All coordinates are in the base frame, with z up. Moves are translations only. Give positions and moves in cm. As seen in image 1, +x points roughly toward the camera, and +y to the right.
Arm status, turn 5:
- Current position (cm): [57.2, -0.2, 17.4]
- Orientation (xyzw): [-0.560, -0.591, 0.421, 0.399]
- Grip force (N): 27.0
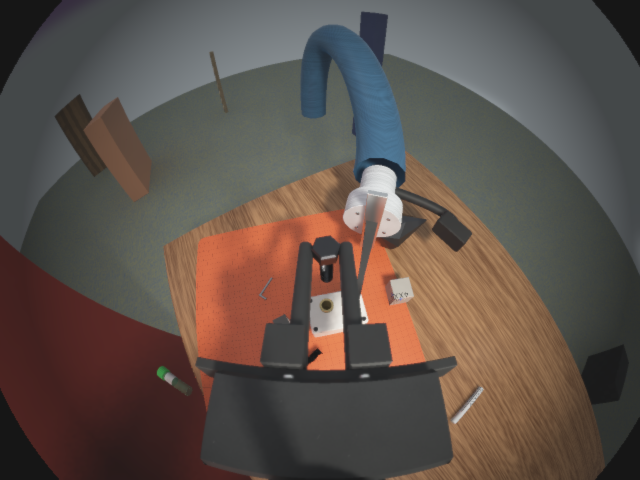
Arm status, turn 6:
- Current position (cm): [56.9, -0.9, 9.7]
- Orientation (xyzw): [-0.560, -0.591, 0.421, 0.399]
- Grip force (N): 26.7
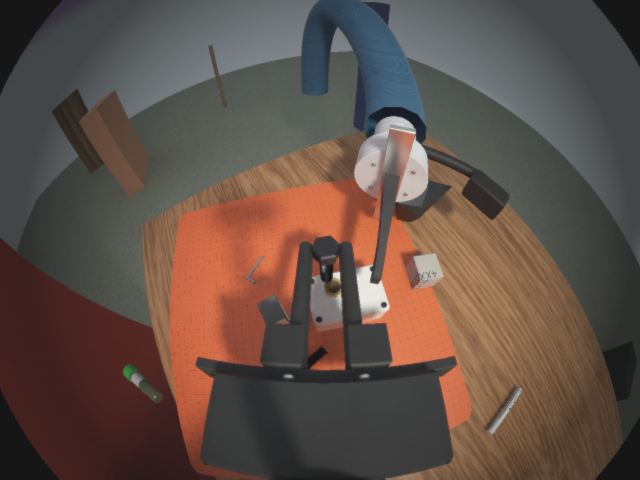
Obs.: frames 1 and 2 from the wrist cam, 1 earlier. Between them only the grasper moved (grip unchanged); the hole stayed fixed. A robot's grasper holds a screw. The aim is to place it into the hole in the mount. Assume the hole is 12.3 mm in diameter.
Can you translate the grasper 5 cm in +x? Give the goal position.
[61.9, -0.9, 9.7]
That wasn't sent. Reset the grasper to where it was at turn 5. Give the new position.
[57.2, -0.2, 17.4]
